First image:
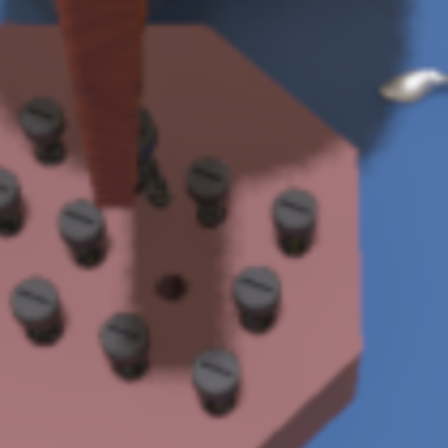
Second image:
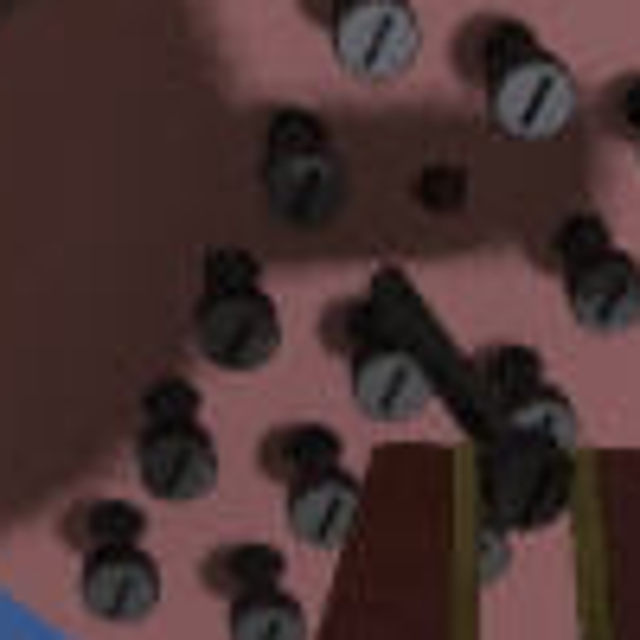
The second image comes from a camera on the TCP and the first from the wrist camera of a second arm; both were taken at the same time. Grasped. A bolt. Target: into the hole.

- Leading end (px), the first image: [160, 198]
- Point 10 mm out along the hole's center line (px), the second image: [458, 237]
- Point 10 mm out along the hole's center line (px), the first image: [168, 259]
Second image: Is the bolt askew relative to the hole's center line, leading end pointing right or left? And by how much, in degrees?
Left, 11°
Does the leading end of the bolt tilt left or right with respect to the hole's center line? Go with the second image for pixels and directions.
Left
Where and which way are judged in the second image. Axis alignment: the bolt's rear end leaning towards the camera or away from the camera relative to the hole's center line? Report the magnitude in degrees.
Away, 7°
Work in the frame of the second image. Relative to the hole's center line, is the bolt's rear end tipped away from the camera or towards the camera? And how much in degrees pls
Away, 7°
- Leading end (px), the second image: [386, 284]
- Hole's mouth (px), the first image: [172, 286]
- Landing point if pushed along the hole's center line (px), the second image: [364, 205]
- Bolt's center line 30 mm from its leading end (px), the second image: [521, 474]
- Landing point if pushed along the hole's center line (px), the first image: [167, 247]
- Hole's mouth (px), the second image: [441, 191]
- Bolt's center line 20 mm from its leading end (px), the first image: [141, 157]
